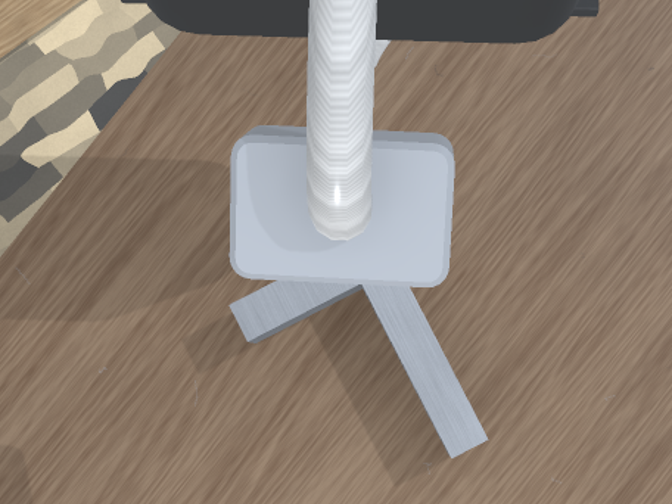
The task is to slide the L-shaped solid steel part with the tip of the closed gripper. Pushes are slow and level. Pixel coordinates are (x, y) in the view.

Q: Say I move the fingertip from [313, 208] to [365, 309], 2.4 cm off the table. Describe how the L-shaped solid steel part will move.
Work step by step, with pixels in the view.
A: In the view, it goes mostly down.
The center of mass is at [373, 327].
The push's line passes through the center of mass.
Pushing down, through the center of mass, slides it with almost no turn.
Answer: It slides along with almost no turn.
